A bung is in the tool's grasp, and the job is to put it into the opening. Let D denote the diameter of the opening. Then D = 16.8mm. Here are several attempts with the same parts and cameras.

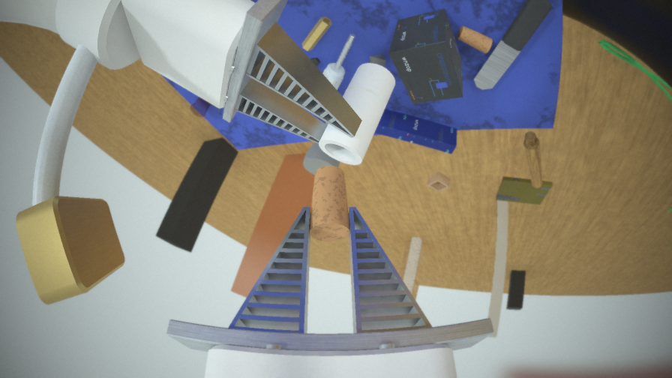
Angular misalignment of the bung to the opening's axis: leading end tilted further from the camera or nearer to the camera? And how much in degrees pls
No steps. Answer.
Further, 26 deg
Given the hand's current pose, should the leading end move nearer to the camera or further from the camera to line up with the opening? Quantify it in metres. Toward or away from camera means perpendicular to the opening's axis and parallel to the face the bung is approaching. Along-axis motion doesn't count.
0.000 m
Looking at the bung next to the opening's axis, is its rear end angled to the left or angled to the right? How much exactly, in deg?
Right, 19 deg
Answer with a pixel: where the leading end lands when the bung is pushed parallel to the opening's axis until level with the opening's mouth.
(340, 152)
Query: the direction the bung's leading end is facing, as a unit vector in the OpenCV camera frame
[-0.01, -0.80, 0.59]

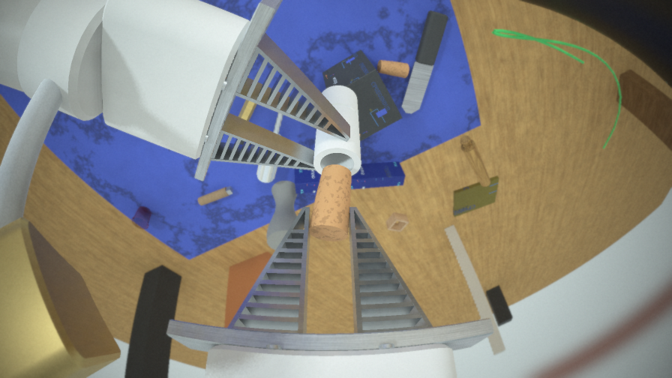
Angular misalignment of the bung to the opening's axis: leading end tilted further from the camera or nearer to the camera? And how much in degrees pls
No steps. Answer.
Nearer, 3 deg
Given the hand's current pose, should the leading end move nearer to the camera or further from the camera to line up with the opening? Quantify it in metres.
0.000 m
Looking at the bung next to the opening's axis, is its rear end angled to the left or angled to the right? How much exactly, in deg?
Left, 6 deg
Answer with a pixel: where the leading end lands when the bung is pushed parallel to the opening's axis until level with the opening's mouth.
(337, 164)
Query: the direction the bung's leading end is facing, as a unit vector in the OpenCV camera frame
[0.12, -0.84, 0.53]

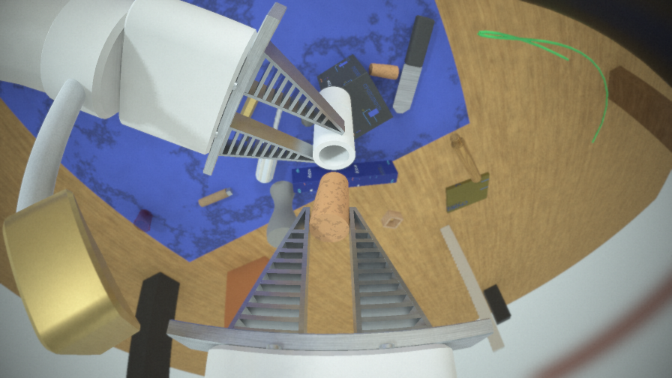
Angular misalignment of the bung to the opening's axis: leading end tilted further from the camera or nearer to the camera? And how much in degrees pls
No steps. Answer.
Further, 16 deg
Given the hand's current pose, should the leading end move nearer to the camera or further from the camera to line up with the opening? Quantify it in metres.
Further, 0.002 m
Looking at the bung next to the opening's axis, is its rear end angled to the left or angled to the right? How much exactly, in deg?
Left, 5 deg
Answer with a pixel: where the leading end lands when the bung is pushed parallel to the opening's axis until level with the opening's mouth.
(333, 153)
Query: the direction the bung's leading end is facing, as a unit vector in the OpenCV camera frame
[0.07, -0.61, 0.79]

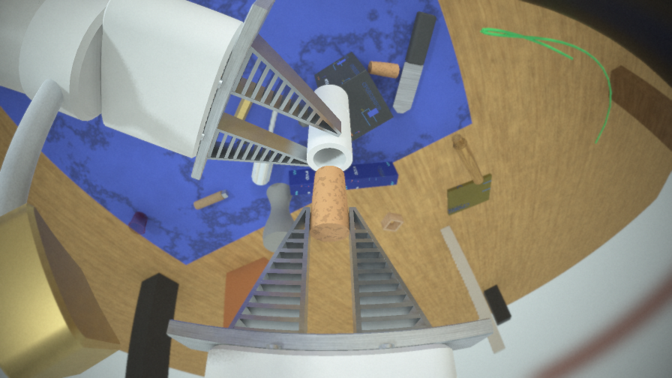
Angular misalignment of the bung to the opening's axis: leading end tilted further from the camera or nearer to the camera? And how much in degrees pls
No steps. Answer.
0 deg
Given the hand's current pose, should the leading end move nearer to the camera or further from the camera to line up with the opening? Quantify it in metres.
0.000 m
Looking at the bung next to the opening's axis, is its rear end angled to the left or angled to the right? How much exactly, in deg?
0 deg
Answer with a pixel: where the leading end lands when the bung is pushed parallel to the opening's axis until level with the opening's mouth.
(329, 159)
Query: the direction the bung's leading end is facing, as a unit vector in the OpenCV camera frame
[-0.01, -0.80, 0.59]

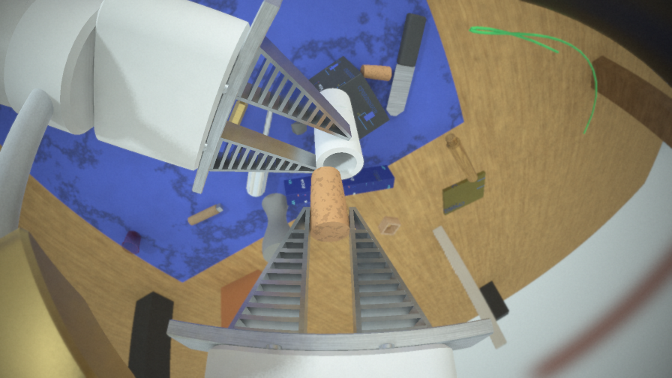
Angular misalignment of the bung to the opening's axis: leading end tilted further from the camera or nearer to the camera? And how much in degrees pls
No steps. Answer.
Further, 1 deg
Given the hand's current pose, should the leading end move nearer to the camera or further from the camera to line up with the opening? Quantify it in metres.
Nearer, 0.002 m
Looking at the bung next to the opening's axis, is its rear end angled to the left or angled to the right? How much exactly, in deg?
Left, 1 deg
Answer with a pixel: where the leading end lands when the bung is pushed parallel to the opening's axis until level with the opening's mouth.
(325, 169)
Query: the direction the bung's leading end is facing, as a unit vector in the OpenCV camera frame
[-0.08, -0.78, 0.62]

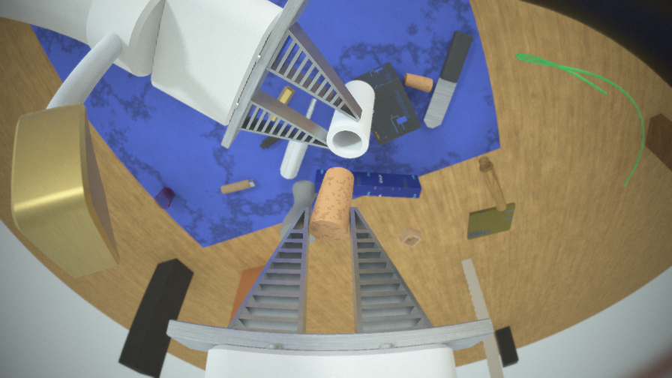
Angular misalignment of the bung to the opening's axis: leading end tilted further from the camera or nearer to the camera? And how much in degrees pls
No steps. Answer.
0 deg
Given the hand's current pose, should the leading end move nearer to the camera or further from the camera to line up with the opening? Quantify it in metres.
0.000 m
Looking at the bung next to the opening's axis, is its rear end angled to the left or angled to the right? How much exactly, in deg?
0 deg
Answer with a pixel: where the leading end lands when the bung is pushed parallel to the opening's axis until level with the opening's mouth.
(347, 142)
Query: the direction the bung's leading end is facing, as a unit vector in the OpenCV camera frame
[0.17, -0.76, 0.63]
